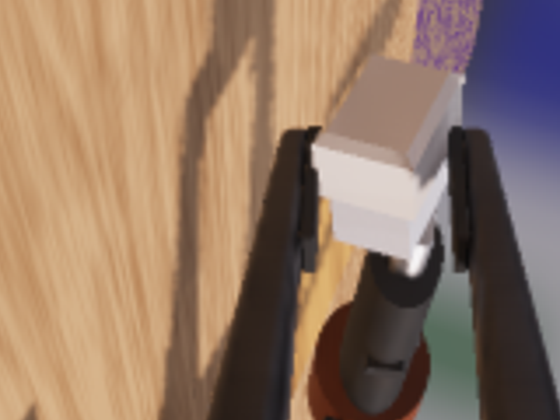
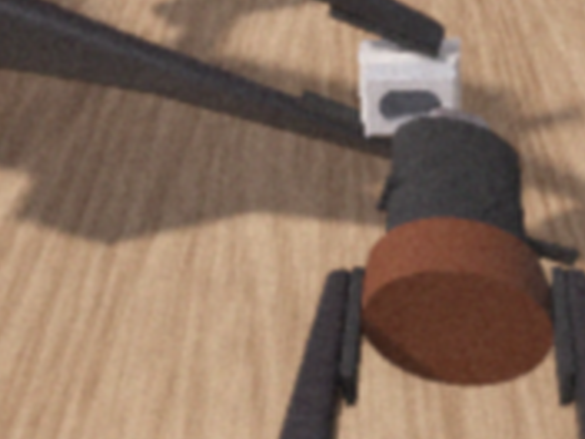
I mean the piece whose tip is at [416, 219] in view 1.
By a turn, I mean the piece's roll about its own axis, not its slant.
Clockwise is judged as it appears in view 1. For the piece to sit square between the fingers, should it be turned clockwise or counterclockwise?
clockwise
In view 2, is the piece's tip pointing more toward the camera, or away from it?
away
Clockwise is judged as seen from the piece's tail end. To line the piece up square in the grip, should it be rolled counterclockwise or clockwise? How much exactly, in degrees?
counterclockwise, 19°
